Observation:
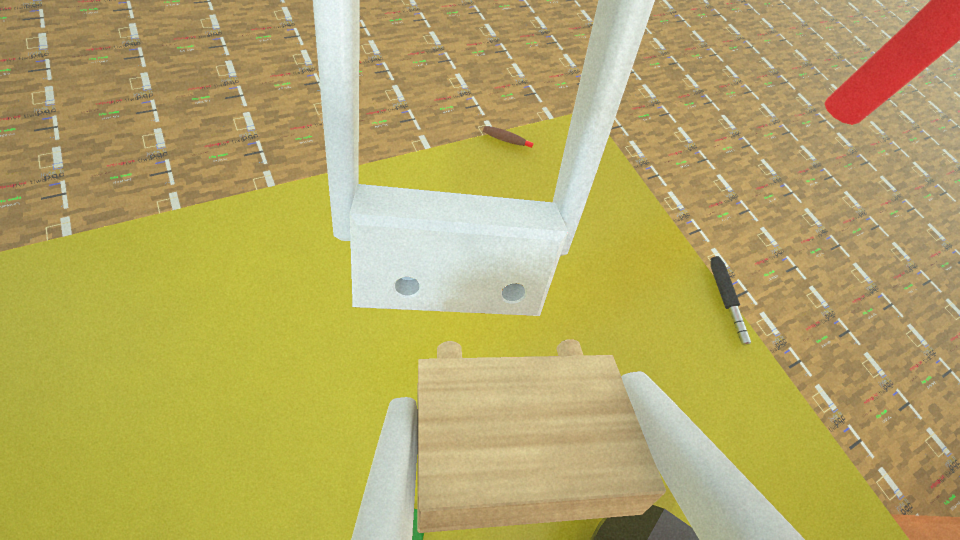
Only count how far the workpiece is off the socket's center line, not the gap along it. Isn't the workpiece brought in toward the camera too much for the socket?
No
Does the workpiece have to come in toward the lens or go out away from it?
in
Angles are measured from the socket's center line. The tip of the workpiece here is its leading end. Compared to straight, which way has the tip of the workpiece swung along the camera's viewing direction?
Toward the camera
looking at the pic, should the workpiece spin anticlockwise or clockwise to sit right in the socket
clockwise
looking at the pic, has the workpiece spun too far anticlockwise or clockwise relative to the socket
anticlockwise
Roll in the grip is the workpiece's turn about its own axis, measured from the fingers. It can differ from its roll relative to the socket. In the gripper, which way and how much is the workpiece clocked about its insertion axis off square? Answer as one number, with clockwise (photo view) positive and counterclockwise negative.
8°
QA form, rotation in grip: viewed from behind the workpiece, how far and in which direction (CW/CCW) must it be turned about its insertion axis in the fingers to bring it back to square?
8° CCW
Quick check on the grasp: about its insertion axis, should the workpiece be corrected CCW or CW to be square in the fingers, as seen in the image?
CCW
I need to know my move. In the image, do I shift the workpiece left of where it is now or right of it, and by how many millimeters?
Left of it, 11.7 mm
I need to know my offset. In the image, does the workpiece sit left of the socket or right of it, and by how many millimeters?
Right of it, 11.7 mm
